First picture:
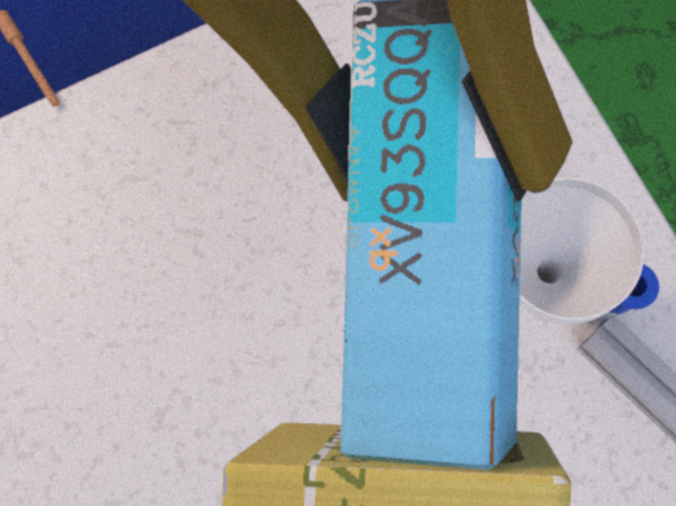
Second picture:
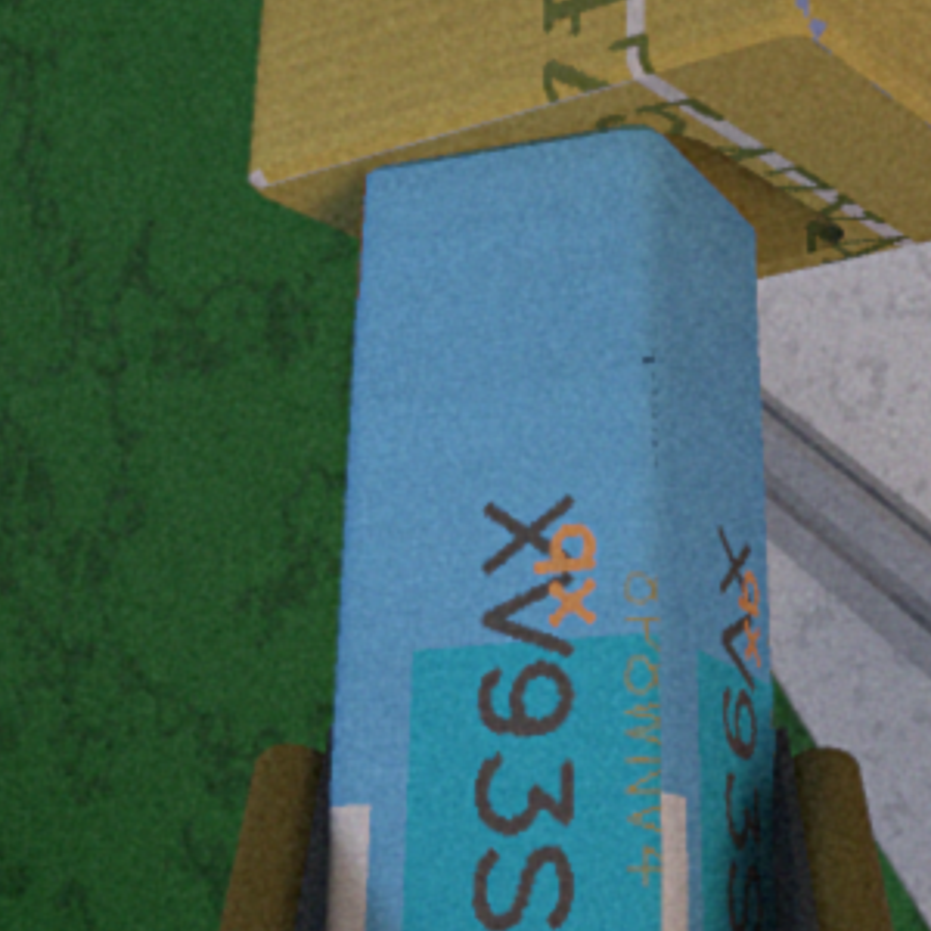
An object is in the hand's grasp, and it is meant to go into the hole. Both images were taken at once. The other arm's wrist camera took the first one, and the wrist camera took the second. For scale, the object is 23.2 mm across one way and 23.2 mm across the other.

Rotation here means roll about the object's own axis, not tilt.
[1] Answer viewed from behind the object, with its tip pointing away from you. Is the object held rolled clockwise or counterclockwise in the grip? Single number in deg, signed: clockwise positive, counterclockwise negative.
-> -24
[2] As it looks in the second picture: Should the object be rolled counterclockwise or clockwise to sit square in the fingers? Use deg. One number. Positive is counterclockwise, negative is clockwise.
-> -24
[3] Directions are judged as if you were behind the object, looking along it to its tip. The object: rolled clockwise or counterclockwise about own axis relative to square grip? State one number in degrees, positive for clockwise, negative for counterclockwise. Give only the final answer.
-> -24
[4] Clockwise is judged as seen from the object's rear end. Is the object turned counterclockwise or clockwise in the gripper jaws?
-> Counterclockwise
